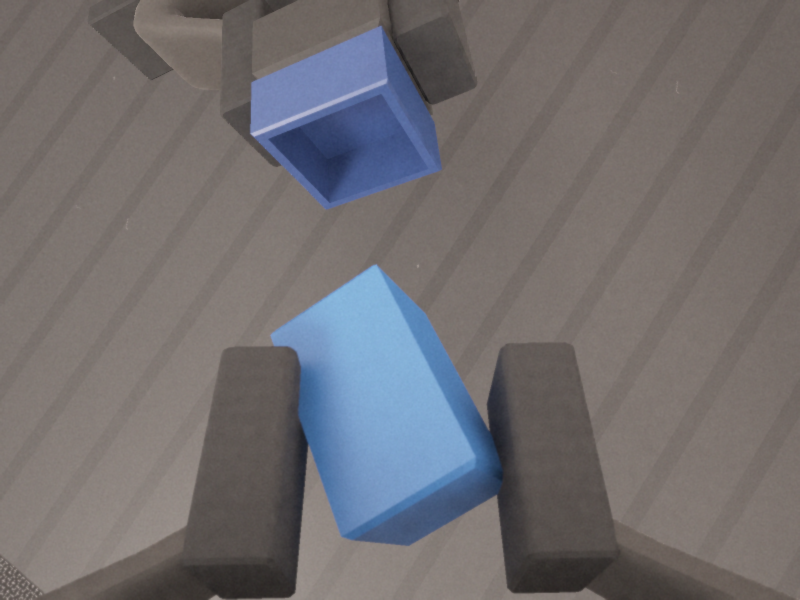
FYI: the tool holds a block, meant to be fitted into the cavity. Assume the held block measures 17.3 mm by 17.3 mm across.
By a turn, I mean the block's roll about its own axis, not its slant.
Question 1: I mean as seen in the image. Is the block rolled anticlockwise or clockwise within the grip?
anticlockwise
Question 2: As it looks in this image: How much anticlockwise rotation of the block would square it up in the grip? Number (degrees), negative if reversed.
-25.6
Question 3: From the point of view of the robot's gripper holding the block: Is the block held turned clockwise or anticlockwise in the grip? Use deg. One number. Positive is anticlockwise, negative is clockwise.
25.6
